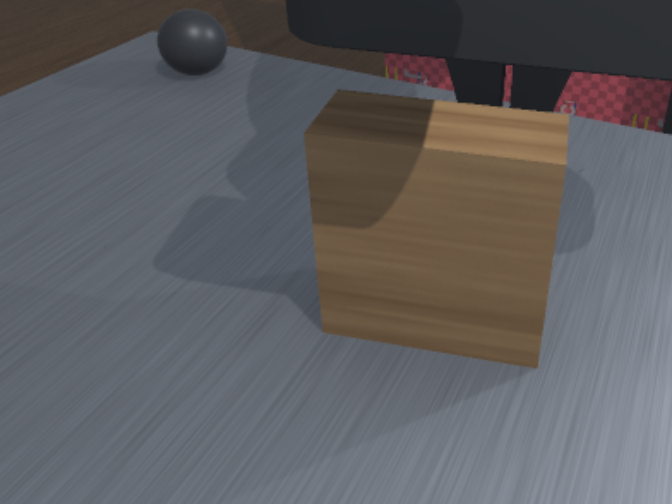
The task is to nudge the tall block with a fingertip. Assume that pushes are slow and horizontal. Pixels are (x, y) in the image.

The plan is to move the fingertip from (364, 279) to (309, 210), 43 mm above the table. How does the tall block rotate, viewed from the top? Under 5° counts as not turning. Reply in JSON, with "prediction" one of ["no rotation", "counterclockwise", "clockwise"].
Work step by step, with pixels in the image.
In the image, it goes mostly up.
The center of mass is at (438, 230). Projected to the push's height, it's at (439, 209).
The push's line passes left of the center of mass.
Pushing up, left of the center of mass, turns it clockwise.
Answer: {"prediction": "clockwise"}
